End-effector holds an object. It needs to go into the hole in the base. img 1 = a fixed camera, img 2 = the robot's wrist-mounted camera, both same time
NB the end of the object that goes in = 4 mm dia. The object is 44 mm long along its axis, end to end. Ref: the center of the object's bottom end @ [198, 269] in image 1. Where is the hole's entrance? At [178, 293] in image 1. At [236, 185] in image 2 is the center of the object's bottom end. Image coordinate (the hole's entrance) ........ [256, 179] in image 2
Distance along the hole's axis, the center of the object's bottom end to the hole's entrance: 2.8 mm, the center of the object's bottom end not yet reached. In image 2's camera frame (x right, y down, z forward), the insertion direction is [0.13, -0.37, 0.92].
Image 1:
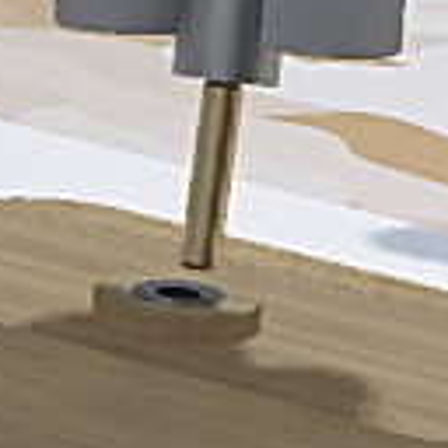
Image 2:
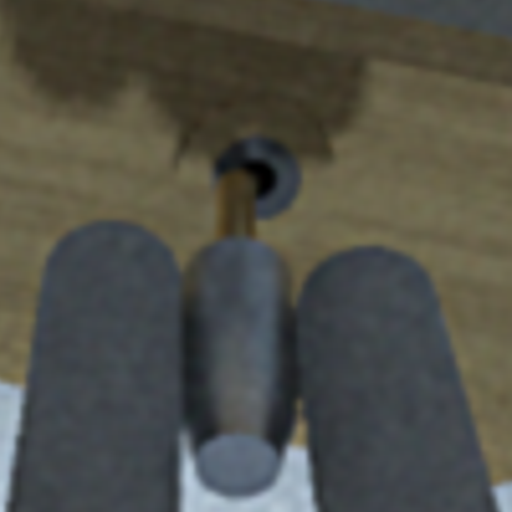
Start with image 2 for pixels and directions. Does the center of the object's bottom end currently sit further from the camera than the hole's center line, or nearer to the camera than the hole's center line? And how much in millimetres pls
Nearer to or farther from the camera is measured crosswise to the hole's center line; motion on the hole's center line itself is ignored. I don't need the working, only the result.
0.2 mm nearer
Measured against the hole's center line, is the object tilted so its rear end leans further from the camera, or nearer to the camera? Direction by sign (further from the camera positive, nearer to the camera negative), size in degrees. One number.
+11
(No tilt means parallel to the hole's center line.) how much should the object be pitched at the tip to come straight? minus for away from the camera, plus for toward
-11°
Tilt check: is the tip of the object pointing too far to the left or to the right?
left
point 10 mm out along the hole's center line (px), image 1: [187, 191]
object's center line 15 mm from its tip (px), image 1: [220, 112]
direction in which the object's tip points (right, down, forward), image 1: [-0.13, 0.99, -0.07]
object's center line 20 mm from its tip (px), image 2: [236, 297]
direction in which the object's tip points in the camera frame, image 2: [0.09, -0.55, 0.83]
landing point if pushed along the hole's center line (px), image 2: [236, 176]
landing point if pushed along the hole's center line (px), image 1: [196, 297]
